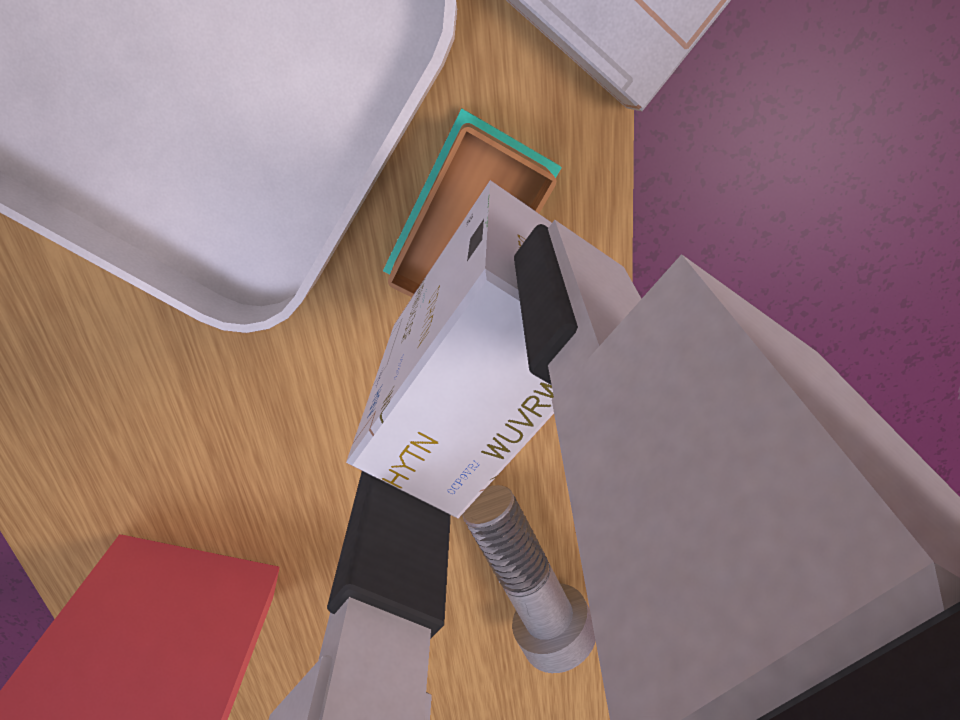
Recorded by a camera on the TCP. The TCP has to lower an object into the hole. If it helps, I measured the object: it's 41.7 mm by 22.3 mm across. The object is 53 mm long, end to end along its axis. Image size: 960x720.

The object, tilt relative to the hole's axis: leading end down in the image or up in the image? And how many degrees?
Up, 4.2°
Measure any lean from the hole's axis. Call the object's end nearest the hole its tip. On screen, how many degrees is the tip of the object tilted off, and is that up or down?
4.2°, up
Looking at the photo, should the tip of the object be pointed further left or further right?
It should be pointed further left.
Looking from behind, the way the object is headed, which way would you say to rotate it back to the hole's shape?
Counterclockwise.
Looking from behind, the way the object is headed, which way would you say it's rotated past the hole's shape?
Clockwise.
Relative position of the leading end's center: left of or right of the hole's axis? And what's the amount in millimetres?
Right, 2 mm
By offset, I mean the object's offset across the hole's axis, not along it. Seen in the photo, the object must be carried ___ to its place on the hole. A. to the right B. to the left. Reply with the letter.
B
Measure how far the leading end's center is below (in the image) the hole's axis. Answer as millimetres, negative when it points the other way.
6
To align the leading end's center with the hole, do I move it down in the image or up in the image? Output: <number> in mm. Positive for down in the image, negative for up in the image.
-6
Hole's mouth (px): (469, 233)
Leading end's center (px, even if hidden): (479, 281)
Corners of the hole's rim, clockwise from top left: (466, 131), (552, 180), (471, 322), (391, 282)
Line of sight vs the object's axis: 22.5°
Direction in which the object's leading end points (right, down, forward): [0.03, -0.50, 0.86]
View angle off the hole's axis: 13.7°
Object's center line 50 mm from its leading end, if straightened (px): (485, 381)
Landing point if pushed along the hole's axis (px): (478, 253)
